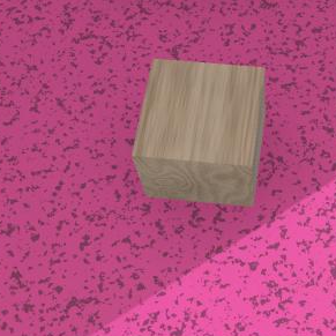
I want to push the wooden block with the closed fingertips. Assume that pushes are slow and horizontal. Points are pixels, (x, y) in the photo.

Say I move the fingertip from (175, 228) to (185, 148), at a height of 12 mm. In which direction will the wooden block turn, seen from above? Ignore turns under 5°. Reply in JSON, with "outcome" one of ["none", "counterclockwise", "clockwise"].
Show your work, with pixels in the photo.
In the photo, it goes mostly up.
The center of mass is at (204, 133). Projected to the push's height, it's at (205, 139).
The push's line passes left of the center of mass.
Pushing up, left of the center of mass, turns it clockwise.
Answer: {"outcome": "clockwise"}
